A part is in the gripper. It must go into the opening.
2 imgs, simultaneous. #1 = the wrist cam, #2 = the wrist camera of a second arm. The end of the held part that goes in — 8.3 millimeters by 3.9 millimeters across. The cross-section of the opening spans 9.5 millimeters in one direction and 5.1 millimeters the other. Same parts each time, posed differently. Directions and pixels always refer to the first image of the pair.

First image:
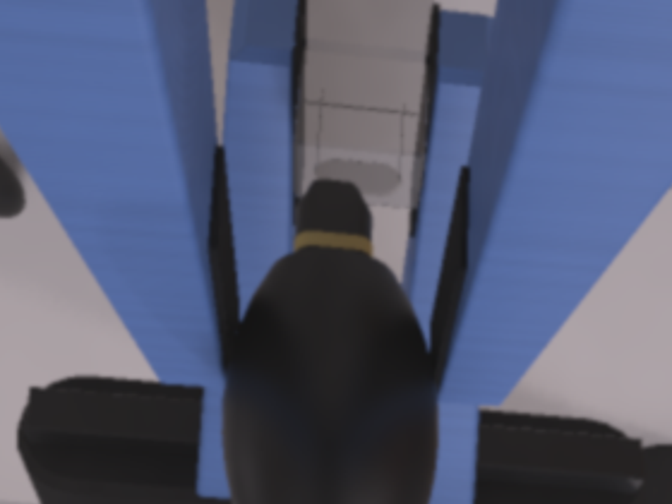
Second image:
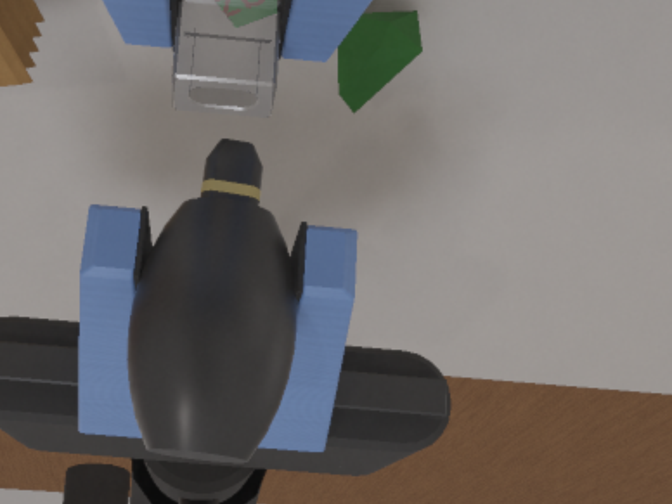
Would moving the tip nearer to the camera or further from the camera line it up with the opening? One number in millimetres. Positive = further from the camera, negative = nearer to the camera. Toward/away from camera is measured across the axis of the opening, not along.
4.4

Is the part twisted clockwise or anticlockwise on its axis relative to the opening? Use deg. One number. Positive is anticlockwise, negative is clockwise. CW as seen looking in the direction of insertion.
-5

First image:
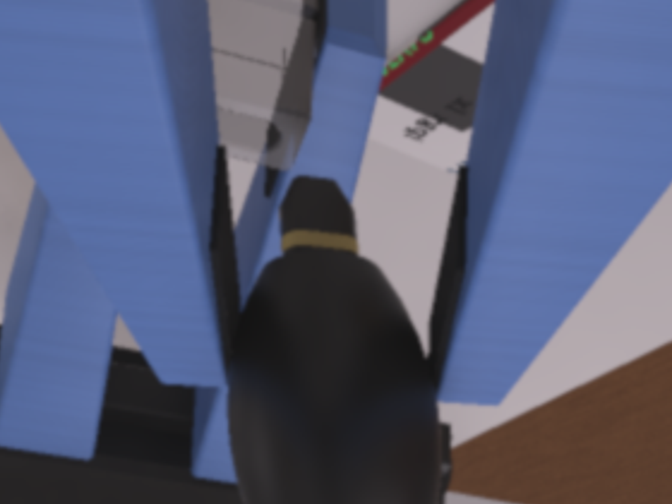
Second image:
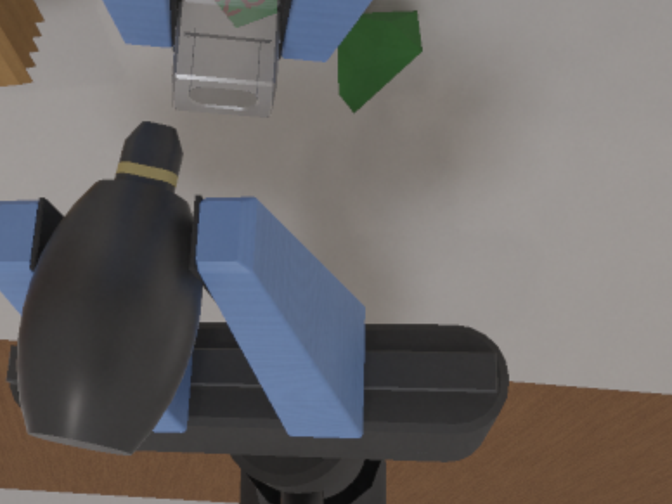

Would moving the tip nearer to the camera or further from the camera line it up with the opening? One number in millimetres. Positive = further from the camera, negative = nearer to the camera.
-0.6

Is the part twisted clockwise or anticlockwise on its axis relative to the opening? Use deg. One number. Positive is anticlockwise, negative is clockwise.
-1

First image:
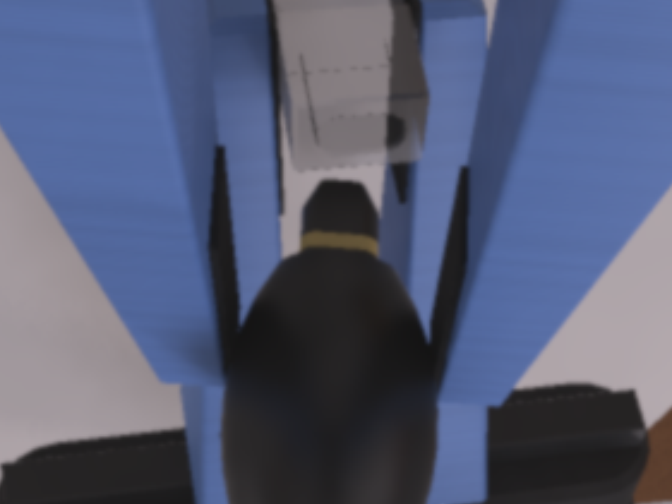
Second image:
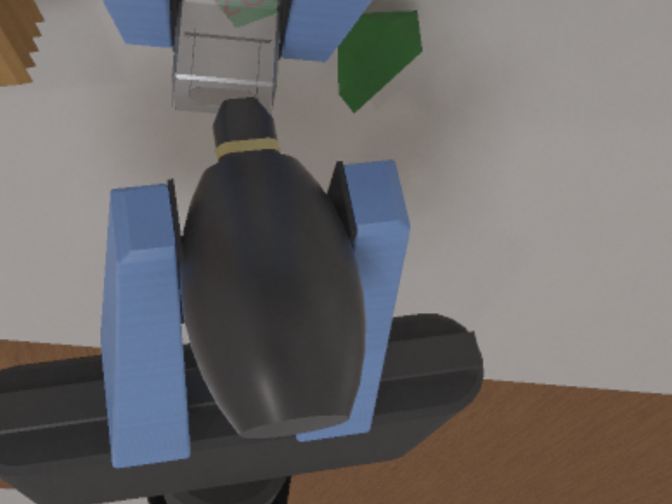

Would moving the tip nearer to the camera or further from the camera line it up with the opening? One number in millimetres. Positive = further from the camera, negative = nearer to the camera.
-3.7

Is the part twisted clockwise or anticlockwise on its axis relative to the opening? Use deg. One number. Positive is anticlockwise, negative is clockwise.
0

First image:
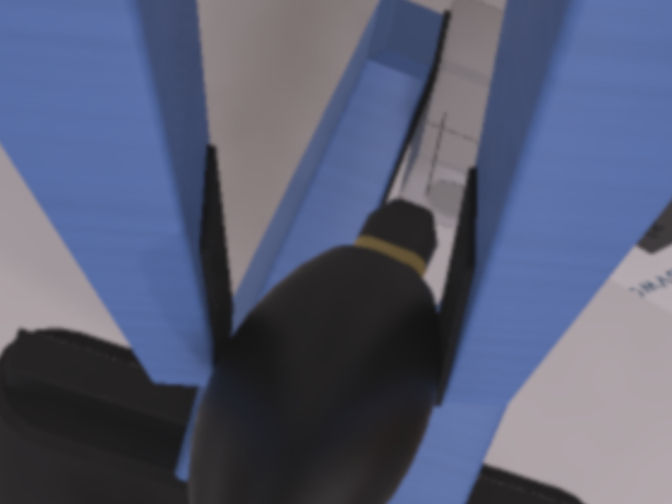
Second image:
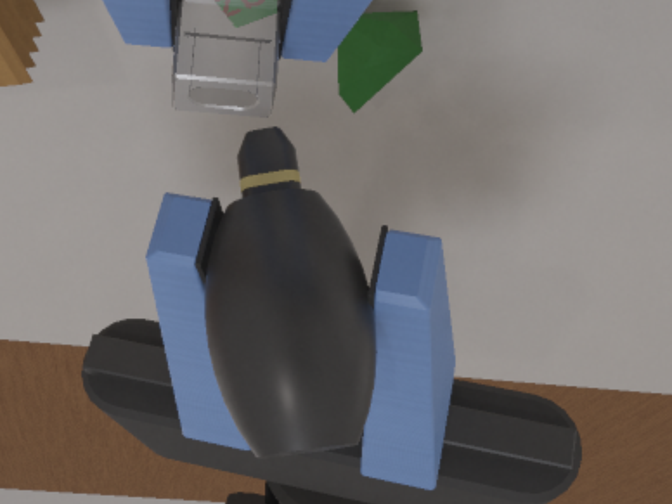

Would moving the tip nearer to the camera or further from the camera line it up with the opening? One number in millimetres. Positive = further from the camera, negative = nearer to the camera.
2.1

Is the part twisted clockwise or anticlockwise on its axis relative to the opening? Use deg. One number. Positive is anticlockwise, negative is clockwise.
12

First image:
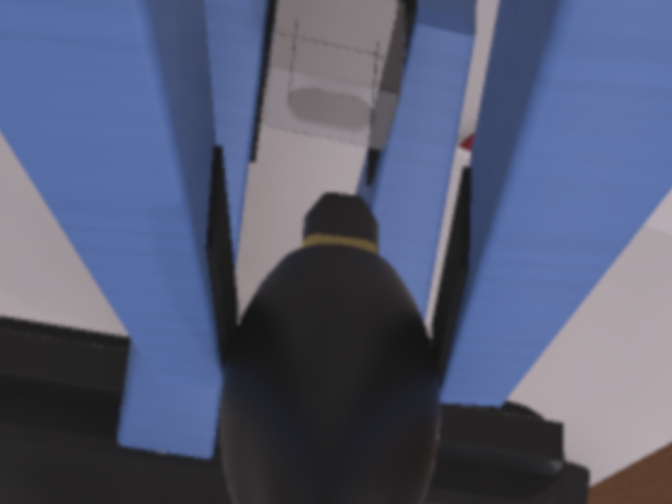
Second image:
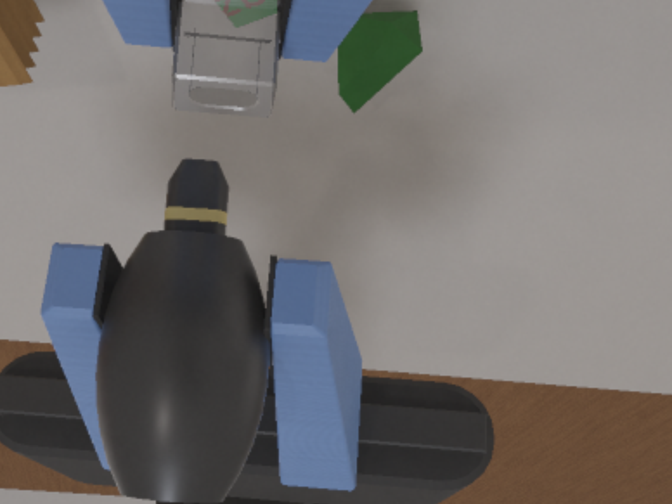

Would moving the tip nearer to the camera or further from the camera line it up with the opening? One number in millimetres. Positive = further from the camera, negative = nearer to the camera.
-1.3

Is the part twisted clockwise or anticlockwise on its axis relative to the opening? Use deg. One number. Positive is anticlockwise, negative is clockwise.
5

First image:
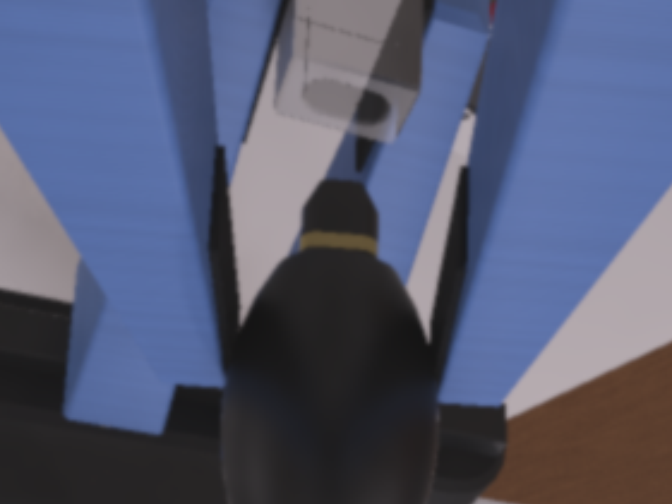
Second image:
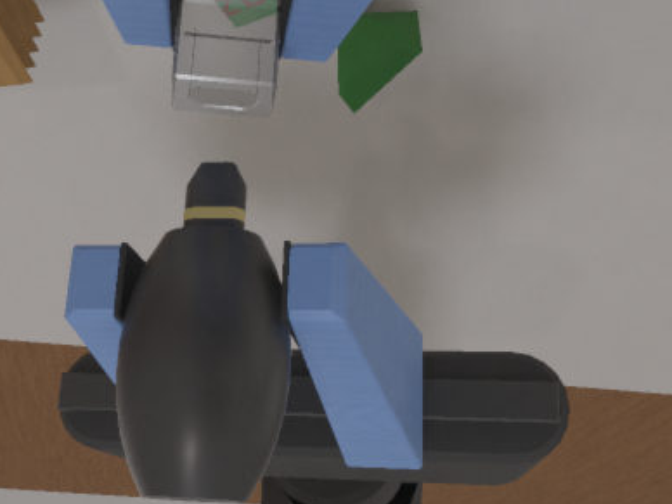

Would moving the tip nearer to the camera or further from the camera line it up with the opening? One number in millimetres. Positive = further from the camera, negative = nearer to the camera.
0.0

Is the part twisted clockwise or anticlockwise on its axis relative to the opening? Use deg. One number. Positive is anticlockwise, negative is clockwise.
15
